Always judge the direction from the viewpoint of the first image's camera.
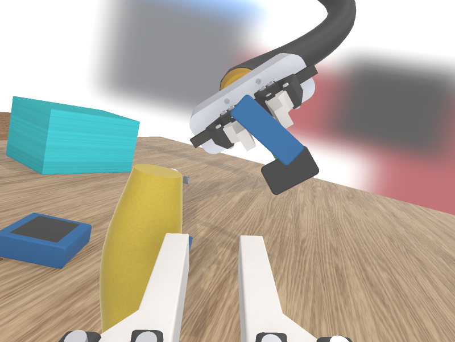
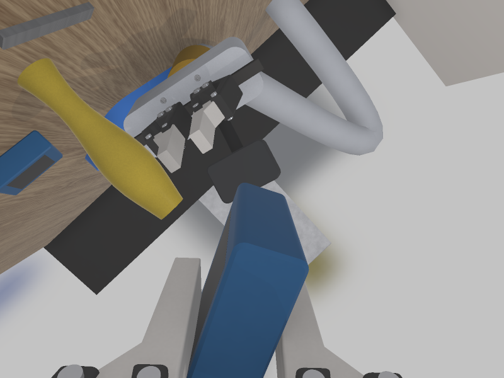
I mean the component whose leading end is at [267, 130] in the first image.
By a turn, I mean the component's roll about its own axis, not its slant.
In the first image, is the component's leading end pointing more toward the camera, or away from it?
Toward
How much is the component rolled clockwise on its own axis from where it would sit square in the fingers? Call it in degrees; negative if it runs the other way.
-17
